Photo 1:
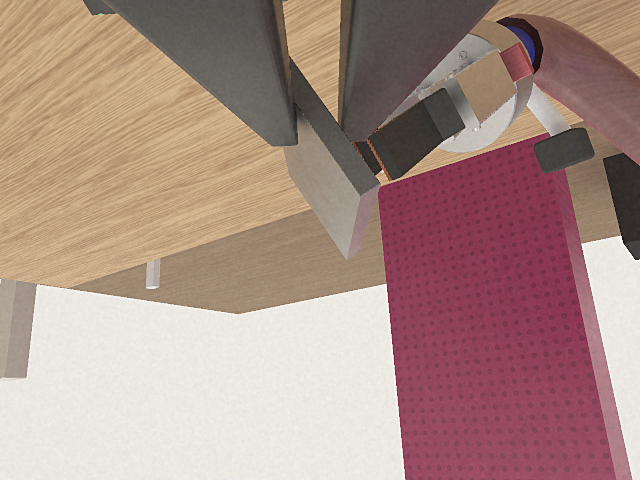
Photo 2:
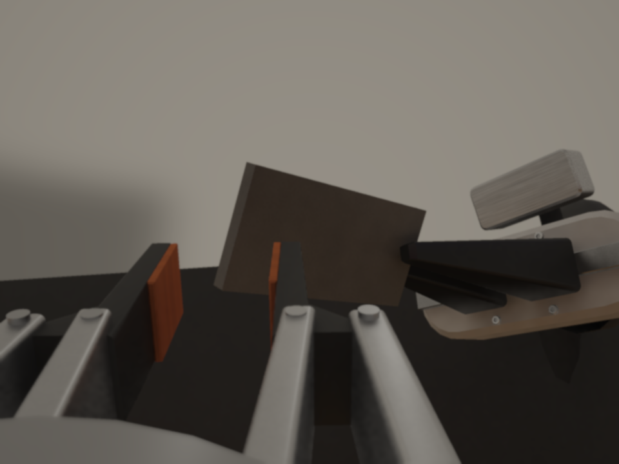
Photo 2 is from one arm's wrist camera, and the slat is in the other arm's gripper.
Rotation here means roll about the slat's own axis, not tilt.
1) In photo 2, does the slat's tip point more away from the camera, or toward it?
toward

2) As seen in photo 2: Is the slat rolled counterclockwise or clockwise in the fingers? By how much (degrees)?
clockwise, 30 degrees
